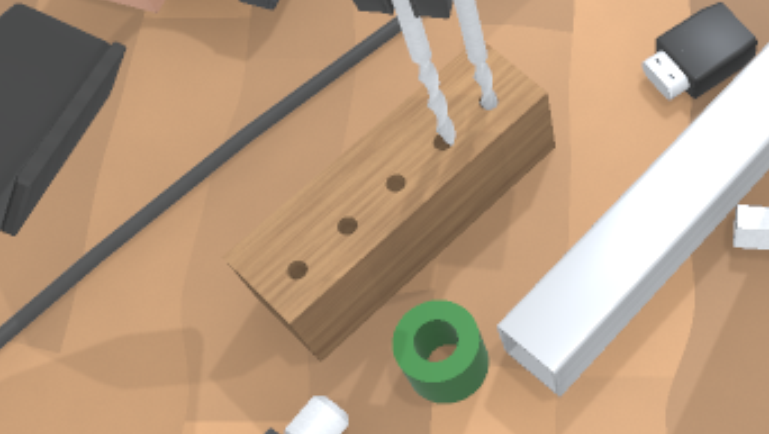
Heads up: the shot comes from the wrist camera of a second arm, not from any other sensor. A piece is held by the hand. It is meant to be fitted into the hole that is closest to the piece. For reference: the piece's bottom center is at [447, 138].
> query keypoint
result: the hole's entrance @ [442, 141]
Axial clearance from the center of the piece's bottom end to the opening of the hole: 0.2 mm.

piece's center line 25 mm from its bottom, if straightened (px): [430, 84]
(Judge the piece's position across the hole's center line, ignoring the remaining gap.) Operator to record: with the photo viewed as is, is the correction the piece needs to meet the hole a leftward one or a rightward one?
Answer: Leftward
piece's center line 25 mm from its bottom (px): [430, 84]
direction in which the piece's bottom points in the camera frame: [0.02, 0.39, 0.92]
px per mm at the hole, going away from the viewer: 3.3
